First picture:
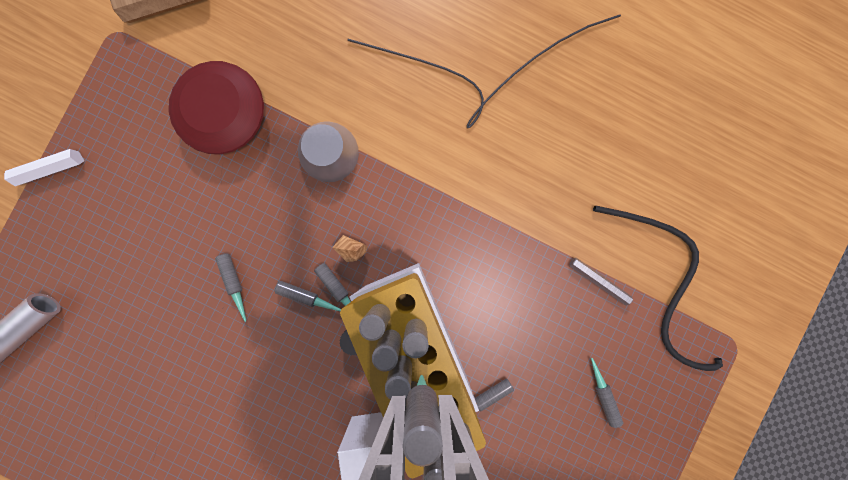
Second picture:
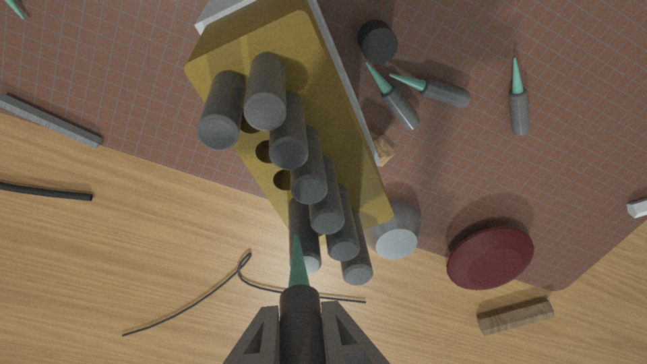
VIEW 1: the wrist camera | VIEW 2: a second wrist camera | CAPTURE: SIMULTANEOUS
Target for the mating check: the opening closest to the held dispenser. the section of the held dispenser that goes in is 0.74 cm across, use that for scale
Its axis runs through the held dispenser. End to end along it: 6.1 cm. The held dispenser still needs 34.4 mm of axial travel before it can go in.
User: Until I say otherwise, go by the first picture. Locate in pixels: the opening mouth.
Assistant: (426, 354)
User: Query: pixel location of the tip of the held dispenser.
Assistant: (421, 376)
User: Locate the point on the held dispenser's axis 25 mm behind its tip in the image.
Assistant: (422, 398)
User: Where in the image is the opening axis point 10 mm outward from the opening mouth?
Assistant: (427, 360)
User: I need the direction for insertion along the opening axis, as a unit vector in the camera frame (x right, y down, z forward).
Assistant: [-0.01, 0.02, 1.00]
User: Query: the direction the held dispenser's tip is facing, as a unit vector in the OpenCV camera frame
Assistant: [-0.01, 0.02, 1.00]
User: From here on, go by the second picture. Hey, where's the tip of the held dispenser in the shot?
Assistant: (296, 236)
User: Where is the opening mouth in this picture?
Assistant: (286, 180)
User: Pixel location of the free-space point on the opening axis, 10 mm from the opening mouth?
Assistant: (286, 194)
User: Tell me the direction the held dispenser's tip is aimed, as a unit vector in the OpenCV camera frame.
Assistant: [-0.09, -0.58, 0.81]
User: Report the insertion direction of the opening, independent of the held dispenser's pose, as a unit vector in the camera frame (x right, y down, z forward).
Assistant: [-0.09, -0.58, 0.81]
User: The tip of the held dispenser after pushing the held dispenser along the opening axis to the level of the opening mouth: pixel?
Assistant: (293, 179)
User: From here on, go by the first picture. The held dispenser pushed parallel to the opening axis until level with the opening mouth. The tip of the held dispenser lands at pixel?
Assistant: (421, 355)
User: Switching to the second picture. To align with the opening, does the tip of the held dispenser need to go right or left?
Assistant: Left
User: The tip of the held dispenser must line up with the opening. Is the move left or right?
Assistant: Left
